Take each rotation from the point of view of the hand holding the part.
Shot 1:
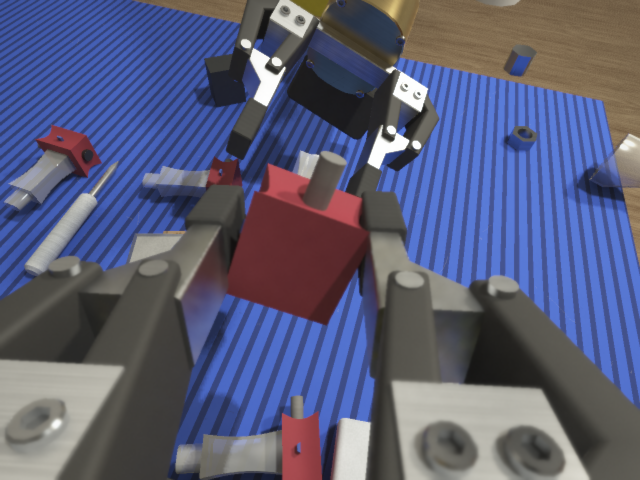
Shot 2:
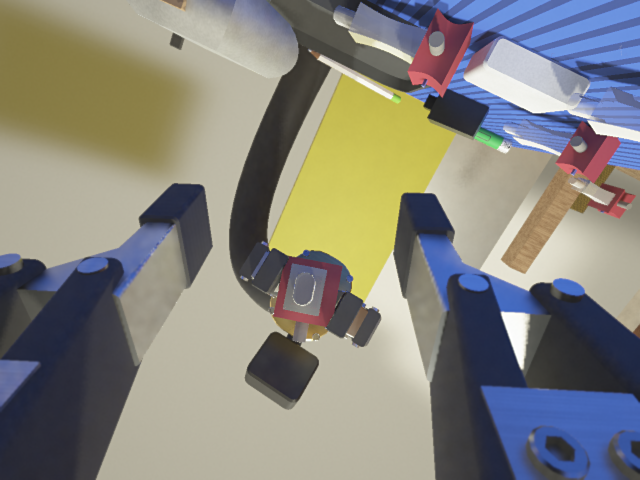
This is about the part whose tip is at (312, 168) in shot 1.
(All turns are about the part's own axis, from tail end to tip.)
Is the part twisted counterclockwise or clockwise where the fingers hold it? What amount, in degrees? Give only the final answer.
clockwise, 19.5°
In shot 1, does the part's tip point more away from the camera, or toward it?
away
